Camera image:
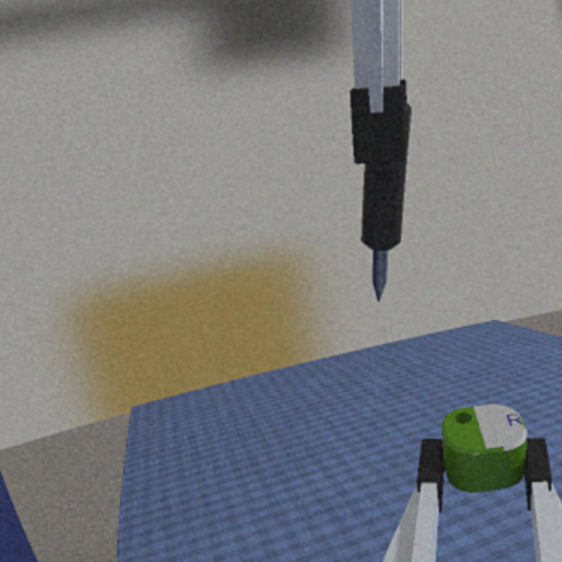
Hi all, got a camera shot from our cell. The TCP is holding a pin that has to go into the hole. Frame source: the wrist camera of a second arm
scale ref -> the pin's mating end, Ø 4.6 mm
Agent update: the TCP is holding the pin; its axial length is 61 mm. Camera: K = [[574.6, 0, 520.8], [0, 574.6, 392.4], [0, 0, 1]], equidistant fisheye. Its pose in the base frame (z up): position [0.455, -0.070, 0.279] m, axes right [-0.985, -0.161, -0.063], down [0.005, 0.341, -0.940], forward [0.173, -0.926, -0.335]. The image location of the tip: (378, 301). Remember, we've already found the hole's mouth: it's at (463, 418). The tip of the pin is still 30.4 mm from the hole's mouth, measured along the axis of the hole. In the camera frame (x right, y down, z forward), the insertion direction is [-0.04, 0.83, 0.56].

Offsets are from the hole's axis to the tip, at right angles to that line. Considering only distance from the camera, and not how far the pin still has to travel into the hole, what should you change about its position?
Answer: Move it closer to the camera
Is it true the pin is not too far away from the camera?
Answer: No
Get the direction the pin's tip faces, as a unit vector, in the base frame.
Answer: [0.24, -0.21, -0.95]
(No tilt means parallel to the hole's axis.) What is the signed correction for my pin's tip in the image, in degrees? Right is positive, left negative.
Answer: 6°
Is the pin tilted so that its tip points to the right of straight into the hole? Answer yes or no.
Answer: no
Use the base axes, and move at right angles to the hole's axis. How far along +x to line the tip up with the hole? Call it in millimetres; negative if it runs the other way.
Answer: -29
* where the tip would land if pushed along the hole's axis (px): (386, 384)
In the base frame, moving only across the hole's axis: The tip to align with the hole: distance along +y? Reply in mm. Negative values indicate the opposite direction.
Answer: 12
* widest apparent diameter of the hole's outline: 18 px
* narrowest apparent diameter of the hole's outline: 11 px
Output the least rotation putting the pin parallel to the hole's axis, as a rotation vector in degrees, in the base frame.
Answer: [-1, 6, -2]
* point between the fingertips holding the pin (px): (382, 153)
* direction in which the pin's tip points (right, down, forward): [-0.15, 0.82, 0.56]
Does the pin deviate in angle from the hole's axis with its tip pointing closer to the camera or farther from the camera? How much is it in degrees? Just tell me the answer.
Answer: 1° farther
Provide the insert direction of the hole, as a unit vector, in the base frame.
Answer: [0.14, -0.23, -0.96]
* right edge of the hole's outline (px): (472, 417)
